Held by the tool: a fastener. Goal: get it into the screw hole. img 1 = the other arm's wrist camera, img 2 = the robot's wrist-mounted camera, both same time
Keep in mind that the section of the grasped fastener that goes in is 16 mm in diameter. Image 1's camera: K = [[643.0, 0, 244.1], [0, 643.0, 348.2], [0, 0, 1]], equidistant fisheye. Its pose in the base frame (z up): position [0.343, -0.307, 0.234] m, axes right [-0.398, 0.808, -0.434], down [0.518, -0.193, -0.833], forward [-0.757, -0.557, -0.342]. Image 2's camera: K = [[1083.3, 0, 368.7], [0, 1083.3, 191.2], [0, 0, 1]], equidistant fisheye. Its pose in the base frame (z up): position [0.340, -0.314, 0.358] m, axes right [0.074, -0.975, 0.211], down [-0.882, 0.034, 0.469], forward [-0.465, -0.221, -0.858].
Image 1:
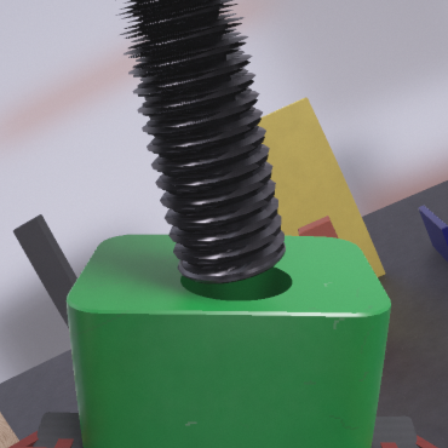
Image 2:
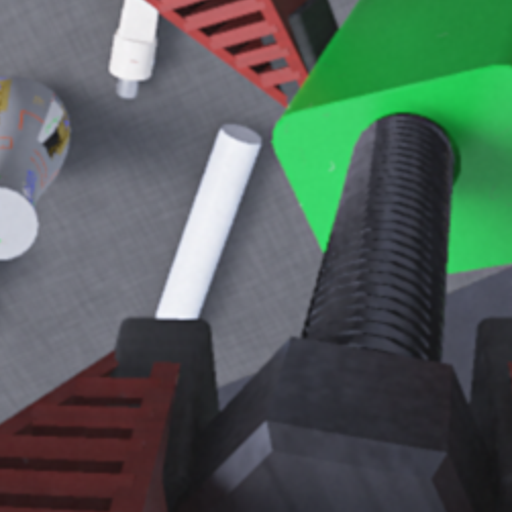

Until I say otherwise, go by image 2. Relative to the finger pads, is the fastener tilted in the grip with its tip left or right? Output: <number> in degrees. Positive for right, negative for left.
7
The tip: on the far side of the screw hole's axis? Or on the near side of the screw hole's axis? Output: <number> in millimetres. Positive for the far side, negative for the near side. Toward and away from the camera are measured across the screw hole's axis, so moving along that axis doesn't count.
-1.8
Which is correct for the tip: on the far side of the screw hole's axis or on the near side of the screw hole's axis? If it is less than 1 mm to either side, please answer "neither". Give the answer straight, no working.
near side
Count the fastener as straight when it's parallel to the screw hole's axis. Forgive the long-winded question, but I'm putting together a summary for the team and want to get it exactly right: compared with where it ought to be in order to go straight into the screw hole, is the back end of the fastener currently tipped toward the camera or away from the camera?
Toward
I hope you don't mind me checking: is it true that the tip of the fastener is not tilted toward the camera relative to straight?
Yes
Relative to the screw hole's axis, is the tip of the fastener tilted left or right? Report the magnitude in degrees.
6° left
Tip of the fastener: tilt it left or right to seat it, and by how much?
Right by 6°
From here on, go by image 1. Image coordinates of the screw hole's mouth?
(236, 279)
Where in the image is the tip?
(232, 259)
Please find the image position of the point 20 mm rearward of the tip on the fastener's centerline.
(203, 124)
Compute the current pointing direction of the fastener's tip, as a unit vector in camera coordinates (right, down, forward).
[0.19, 0.83, 0.53]
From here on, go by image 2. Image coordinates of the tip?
(403, 159)
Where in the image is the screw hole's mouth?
(409, 158)
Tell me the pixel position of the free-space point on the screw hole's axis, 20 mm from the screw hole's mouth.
(378, 231)
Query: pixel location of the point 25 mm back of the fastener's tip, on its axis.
(391, 233)
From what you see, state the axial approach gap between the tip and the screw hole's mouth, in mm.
3.7
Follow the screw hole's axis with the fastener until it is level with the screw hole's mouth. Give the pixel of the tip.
(408, 147)
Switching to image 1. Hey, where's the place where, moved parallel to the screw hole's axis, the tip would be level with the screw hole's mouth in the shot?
(232, 283)
